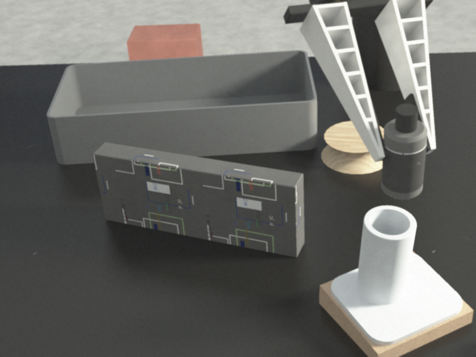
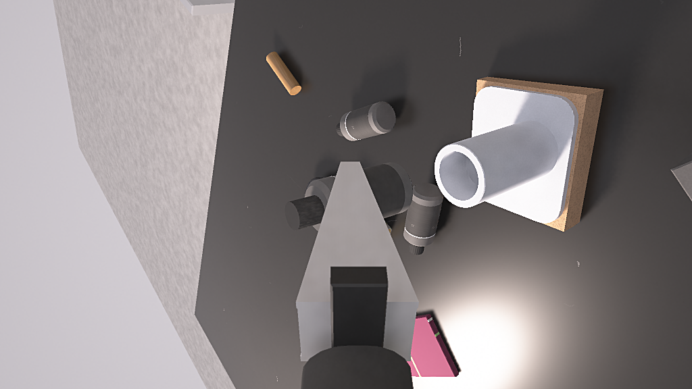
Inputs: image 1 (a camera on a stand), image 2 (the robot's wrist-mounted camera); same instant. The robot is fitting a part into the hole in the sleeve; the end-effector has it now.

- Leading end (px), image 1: (401, 188)
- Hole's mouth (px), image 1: (390, 221)
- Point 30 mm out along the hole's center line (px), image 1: (395, 184)
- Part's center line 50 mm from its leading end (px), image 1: (406, 120)
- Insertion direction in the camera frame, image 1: [0.02, 0.79, 0.62]
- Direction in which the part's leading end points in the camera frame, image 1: [0.09, 0.77, 0.63]
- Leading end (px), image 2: (397, 186)
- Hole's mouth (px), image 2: (458, 176)
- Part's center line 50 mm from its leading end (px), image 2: (307, 211)
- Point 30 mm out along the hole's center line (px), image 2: (413, 192)
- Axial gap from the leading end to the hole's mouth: 32.9 mm
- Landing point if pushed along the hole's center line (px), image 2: (446, 169)
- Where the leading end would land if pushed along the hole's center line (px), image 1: (395, 229)

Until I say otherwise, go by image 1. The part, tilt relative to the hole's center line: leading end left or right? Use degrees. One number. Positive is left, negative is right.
-3.4

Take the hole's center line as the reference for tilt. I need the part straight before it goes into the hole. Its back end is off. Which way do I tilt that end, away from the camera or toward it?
Away from the camera.

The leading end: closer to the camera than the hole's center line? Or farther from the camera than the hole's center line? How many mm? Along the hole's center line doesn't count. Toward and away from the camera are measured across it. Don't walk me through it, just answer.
Closer, 6.6 mm
